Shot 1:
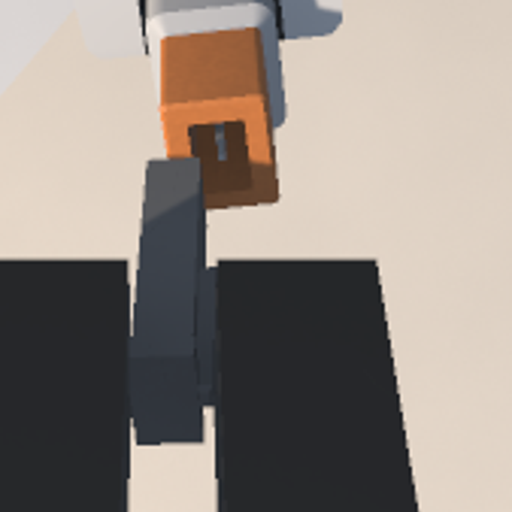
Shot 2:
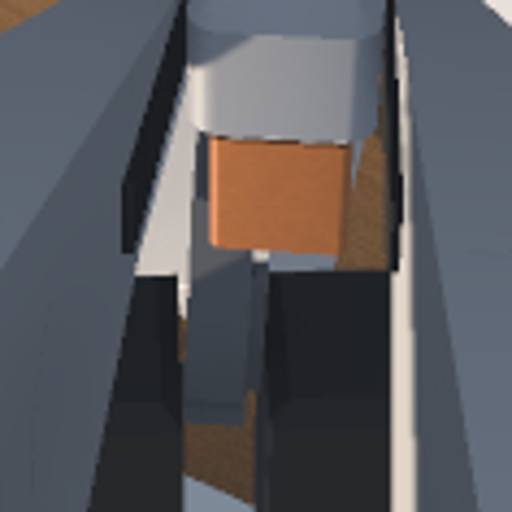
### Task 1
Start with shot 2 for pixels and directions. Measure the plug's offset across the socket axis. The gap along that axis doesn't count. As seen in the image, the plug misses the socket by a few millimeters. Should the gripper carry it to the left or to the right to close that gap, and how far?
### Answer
To the right, 4.3 mm
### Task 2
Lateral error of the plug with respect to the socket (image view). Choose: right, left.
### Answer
Left
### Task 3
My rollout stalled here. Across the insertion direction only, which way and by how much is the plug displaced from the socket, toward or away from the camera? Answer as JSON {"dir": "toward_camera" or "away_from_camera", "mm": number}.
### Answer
{"dir": "away_from_camera", "mm": 3.4}
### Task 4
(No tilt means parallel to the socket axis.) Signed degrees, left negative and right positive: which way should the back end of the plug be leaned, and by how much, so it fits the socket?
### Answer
+2°
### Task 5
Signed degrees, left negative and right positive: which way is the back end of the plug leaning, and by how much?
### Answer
-2°
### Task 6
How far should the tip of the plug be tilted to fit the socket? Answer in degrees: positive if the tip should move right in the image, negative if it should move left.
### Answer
-2°
